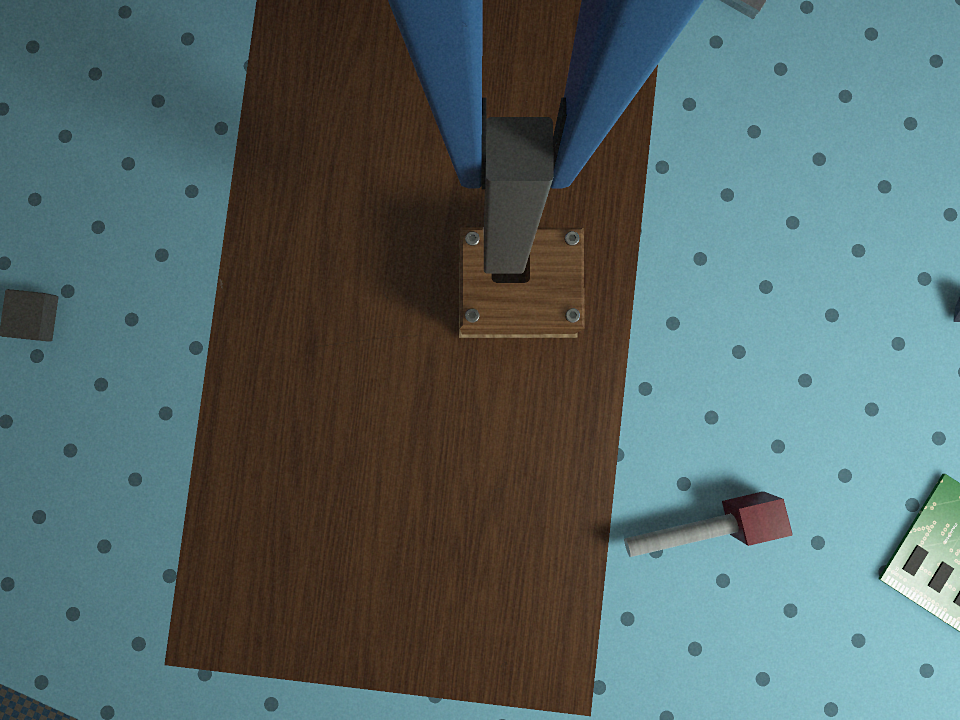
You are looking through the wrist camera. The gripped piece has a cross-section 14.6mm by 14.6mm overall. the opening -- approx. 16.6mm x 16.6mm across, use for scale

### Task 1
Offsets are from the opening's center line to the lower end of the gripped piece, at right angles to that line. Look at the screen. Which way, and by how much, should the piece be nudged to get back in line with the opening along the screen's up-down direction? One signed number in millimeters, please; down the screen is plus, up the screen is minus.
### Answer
-5.2 mm

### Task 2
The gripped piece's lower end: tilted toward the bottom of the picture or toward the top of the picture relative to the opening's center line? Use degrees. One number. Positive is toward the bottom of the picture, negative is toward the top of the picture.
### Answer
3

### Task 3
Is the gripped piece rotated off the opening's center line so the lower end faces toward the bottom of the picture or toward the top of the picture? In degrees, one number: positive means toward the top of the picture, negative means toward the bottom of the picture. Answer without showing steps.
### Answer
-3

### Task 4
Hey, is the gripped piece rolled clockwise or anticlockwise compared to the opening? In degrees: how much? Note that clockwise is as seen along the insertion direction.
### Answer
0°

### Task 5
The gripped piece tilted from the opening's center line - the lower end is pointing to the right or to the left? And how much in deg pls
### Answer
0°

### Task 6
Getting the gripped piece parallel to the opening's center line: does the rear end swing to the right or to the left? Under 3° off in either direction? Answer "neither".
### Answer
neither

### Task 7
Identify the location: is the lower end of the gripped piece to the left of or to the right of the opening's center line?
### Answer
Left

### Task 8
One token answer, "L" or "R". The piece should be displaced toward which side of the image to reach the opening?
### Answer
R

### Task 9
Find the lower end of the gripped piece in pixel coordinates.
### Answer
[503, 253]

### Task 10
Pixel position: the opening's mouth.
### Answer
[510, 263]

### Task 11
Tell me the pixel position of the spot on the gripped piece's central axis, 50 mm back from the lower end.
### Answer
[512, 198]

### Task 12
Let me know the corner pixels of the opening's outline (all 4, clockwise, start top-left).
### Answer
[491, 244], [529, 244], [530, 282], [491, 282]

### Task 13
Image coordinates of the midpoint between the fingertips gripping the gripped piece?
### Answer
[515, 181]

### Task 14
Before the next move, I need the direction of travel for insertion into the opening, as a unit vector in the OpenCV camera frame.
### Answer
[0.00, 0.05, 1.00]

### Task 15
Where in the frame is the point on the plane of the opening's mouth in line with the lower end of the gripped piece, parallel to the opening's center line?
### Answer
[500, 275]
